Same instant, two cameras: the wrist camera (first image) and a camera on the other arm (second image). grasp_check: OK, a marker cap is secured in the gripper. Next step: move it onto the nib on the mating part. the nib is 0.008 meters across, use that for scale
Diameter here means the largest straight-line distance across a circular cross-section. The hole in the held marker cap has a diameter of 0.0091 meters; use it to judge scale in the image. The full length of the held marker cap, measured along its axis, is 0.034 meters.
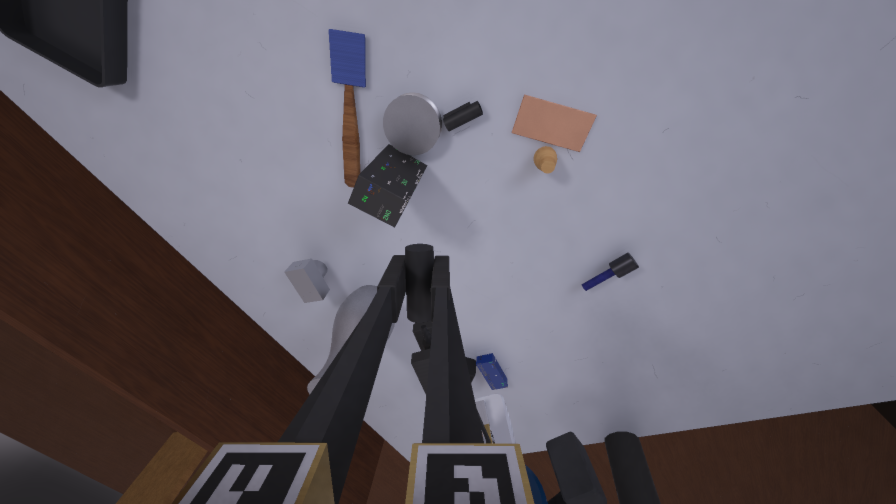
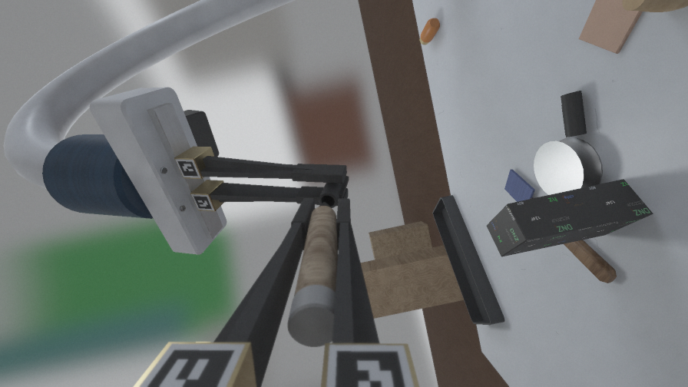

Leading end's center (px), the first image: [420, 316]
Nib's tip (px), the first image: [423, 326]
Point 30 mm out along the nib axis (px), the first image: [401, 276]
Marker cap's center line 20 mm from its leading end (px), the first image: [419, 276]
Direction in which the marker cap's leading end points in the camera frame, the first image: [-0.01, 0.96, 0.29]
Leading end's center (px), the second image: [327, 201]
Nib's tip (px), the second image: [324, 203]
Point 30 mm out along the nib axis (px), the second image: [325, 190]
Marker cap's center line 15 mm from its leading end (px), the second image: [332, 189]
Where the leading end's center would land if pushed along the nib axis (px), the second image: [327, 203]
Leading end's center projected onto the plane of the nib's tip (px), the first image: [423, 323]

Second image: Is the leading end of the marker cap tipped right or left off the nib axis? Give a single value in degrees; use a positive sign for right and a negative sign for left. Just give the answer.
-12

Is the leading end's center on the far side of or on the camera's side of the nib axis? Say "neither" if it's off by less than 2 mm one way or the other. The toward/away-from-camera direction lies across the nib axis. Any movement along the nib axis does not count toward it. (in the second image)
neither

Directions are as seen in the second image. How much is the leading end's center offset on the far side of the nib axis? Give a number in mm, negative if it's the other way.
0

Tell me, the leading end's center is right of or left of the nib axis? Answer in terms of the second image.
Right

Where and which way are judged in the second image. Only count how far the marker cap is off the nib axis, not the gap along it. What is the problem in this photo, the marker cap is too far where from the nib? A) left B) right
B

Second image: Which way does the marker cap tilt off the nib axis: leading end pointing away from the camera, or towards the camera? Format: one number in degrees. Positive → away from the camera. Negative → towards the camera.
+18

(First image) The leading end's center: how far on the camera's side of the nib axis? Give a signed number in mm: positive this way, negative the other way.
-2

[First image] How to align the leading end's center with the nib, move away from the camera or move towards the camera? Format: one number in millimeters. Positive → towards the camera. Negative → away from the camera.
+2

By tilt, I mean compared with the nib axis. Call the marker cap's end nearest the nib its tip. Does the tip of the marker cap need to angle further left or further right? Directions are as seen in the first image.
Further right
